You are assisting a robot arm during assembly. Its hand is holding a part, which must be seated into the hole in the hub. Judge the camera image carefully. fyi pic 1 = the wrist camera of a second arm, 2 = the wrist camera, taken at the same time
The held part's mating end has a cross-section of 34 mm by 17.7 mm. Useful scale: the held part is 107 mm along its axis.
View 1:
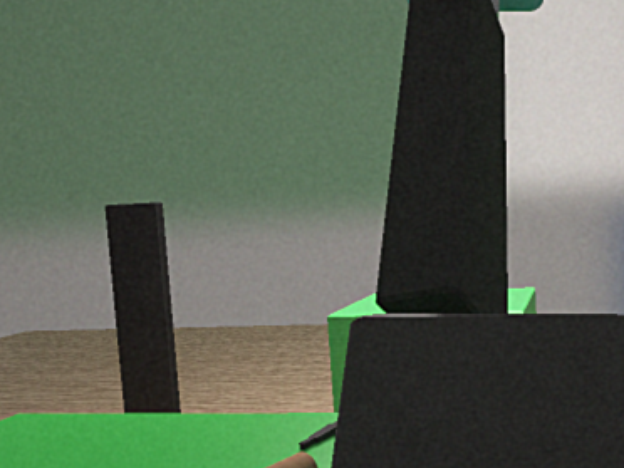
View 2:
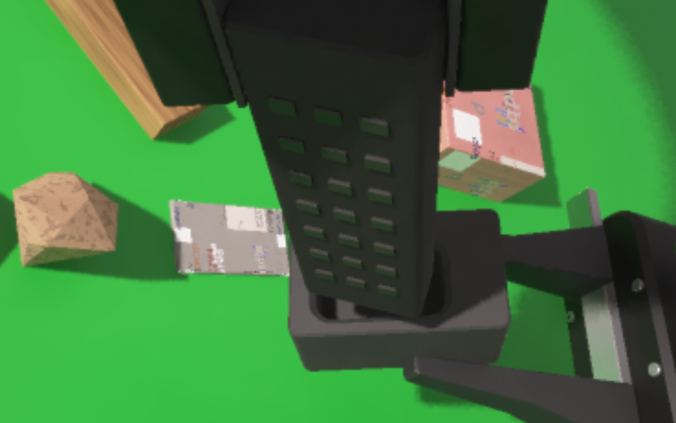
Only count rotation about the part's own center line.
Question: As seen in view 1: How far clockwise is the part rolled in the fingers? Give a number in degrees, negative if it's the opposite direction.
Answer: -18
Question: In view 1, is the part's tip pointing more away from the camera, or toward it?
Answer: toward
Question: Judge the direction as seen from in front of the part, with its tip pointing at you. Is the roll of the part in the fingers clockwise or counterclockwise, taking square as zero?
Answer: counterclockwise
